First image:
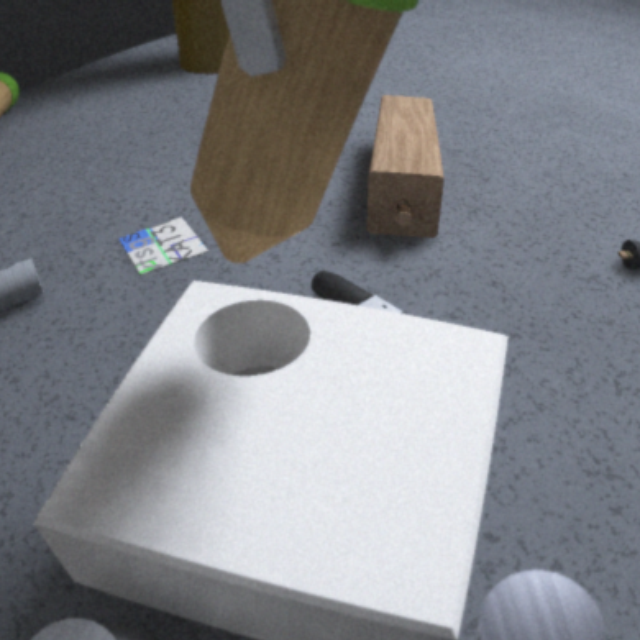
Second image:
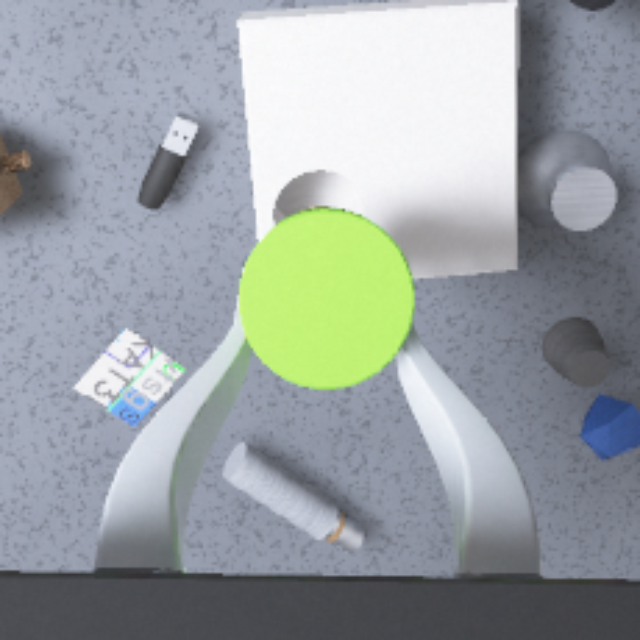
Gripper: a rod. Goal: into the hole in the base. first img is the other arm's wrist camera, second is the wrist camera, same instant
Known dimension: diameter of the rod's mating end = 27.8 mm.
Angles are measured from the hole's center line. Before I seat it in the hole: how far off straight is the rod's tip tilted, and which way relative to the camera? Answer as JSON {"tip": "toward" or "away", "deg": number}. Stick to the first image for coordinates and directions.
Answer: {"tip": "away", "deg": 7}

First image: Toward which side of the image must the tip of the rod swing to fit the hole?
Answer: Right

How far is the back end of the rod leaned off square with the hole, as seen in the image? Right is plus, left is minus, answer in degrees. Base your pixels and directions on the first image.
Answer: 18°

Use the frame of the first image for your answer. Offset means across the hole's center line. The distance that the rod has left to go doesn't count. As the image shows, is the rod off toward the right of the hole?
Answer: No

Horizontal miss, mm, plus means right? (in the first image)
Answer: -1 mm

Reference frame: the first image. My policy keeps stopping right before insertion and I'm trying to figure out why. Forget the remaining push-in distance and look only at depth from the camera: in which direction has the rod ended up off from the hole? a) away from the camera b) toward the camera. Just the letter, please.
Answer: a

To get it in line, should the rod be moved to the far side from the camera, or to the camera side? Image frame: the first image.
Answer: To the camera side, 2 mm.
